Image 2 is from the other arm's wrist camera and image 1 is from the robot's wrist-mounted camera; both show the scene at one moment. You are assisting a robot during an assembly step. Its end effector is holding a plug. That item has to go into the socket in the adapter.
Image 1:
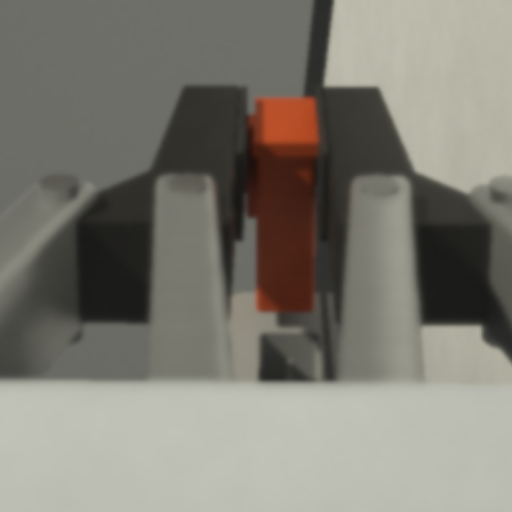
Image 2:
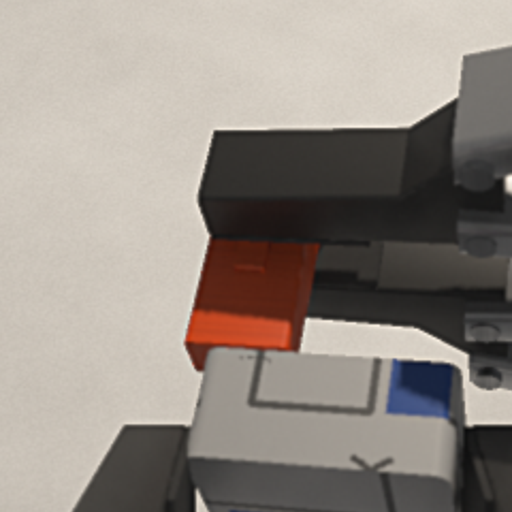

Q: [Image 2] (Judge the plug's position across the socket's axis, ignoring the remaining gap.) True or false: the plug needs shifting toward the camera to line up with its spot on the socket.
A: True

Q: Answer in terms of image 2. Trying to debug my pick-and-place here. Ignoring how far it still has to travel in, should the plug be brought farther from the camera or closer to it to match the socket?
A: Closer

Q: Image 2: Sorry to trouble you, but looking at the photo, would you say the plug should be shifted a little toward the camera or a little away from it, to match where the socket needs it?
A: toward

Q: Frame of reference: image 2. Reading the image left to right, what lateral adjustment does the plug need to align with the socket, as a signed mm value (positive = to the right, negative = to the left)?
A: +15.2 mm

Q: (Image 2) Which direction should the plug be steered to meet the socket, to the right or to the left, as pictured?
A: It should be steered to the right.

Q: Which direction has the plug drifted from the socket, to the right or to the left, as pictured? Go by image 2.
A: It has drifted to the left.
